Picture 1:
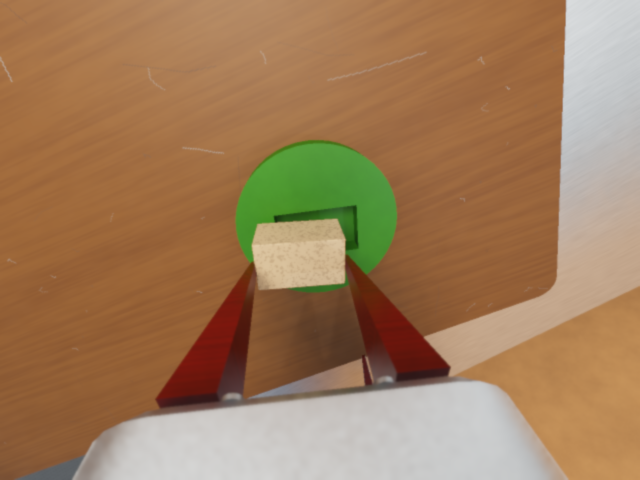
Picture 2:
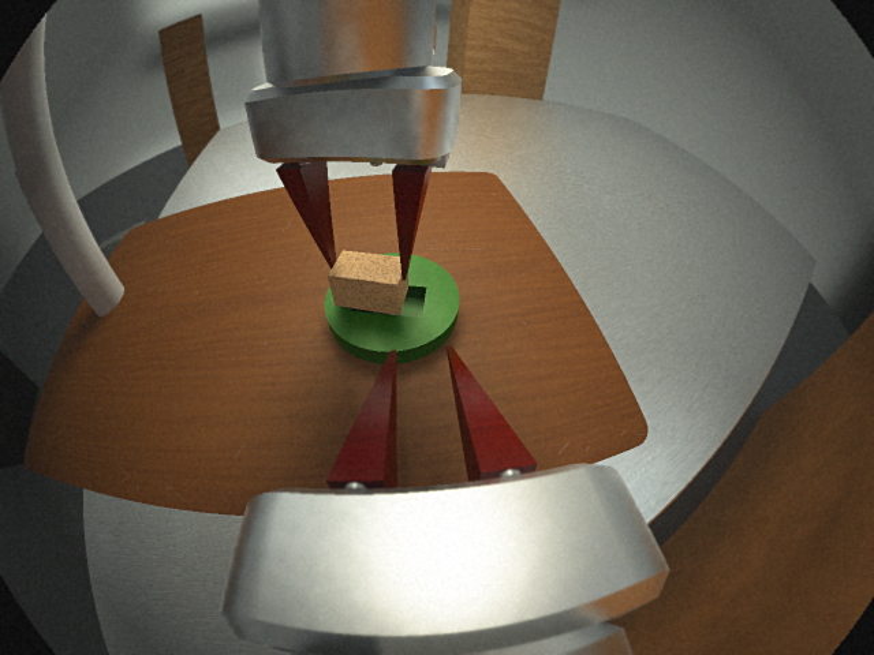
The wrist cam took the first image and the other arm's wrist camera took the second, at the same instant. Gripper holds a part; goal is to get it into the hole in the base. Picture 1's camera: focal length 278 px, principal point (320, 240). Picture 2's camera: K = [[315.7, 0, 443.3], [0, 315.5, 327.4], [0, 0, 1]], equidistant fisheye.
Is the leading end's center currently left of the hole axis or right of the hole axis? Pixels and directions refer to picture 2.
left
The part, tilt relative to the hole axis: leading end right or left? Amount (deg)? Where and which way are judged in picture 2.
left, 0.2°
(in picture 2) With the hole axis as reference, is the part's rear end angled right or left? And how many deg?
right, 0.2°
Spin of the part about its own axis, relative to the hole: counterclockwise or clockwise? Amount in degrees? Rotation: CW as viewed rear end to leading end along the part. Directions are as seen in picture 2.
clockwise, 4.2°
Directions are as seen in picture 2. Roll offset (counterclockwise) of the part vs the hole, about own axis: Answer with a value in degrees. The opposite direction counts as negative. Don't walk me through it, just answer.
-4.2
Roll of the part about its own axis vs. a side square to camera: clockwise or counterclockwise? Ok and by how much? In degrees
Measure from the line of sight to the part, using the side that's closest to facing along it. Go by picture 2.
clockwise, 22.8°
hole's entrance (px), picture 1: (317, 233)
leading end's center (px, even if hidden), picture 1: (299, 241)
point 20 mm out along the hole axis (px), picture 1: (321, 249)
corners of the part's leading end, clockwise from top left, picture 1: (258, 224), (336, 219), (336, 257), (263, 262)
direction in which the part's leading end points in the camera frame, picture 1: [-0.10, -0.44, 0.89]
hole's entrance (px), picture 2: (389, 298)
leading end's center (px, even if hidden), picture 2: (372, 296)
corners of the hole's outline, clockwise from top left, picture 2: (361, 281), (426, 287), (421, 318), (350, 311)
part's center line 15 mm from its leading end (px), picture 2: (369, 280)
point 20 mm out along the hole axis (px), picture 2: (387, 276)
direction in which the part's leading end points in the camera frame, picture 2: [-0.07, 0.63, 0.77]
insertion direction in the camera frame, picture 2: [-0.07, 0.62, 0.78]
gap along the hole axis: 2.9 mm
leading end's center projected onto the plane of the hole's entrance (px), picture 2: (372, 299)
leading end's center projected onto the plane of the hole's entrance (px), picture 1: (299, 239)
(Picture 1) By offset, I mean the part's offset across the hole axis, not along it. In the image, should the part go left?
No
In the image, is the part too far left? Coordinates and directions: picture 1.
Yes
